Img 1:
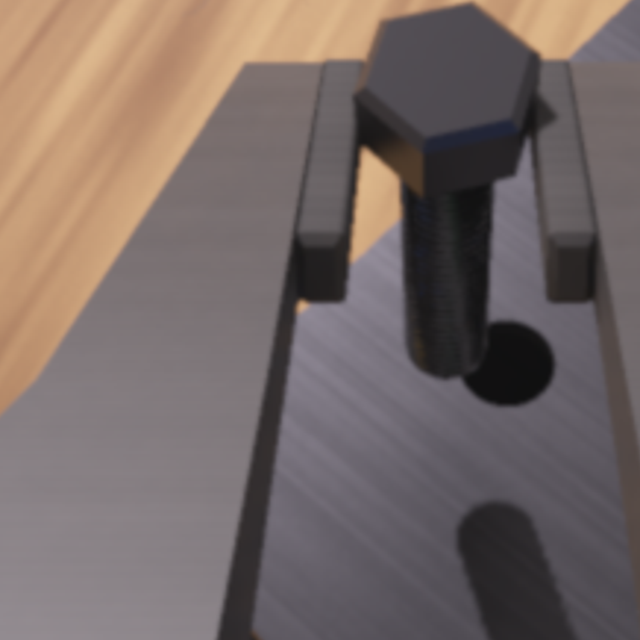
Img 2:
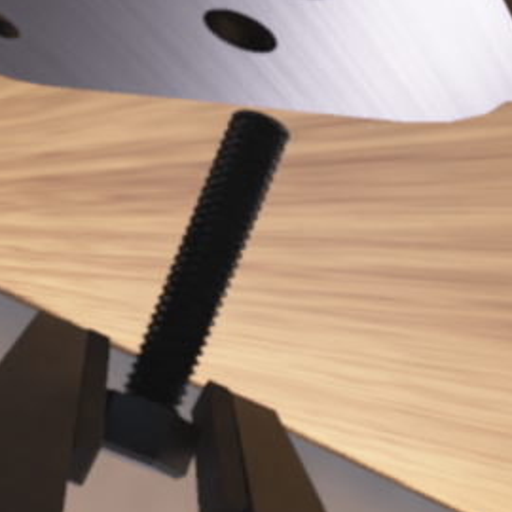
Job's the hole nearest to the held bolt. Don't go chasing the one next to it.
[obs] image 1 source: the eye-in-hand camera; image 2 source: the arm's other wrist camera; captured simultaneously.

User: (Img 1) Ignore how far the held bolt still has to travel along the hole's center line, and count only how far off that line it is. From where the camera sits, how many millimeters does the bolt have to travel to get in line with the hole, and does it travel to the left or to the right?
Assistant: 4.6 mm, to the right

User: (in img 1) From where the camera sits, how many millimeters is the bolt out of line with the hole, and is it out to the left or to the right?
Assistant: 4.6 mm, to the left

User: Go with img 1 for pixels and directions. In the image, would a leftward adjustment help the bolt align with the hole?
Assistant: No

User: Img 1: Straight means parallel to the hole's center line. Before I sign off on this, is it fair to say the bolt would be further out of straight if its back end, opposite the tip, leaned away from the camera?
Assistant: No

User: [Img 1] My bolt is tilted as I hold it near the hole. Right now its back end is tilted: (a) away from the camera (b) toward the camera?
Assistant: b

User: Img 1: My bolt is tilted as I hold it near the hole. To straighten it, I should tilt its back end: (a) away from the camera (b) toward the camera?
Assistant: a

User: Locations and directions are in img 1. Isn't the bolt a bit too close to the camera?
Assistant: Yes

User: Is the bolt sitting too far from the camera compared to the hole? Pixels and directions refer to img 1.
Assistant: No

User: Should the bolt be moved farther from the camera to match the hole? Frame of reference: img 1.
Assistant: Yes
